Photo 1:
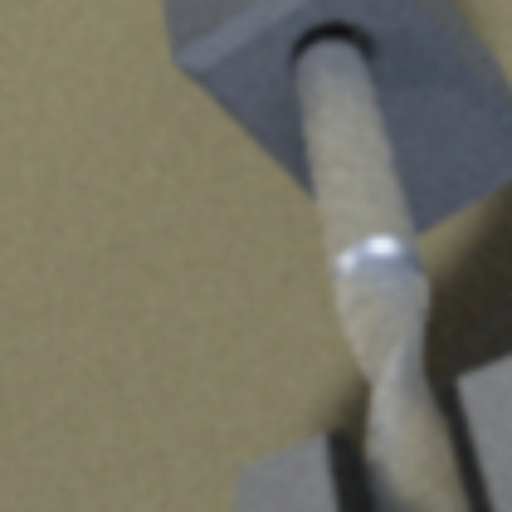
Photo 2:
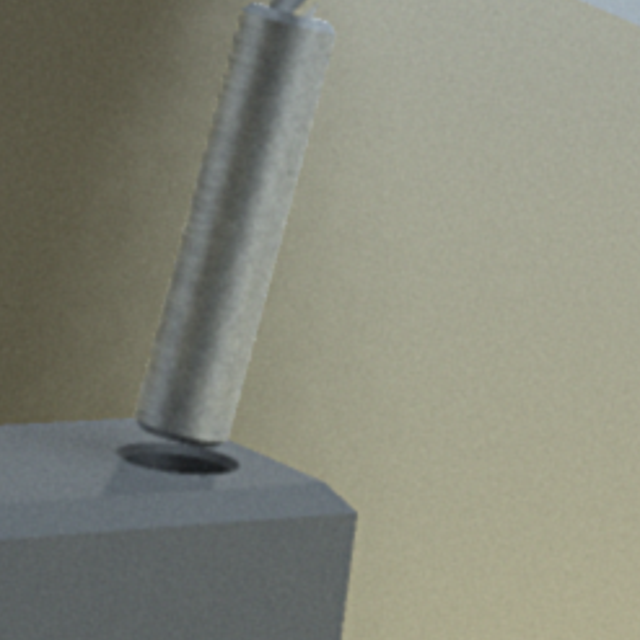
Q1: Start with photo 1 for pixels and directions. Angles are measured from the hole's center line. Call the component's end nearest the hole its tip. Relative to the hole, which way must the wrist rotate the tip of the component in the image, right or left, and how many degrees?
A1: Left, 3 degrees

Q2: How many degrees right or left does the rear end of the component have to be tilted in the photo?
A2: 3° right.

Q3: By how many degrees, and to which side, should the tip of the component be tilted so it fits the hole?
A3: 3° to the left

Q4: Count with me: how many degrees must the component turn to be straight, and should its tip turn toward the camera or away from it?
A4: 9 degrees, toward the camera.
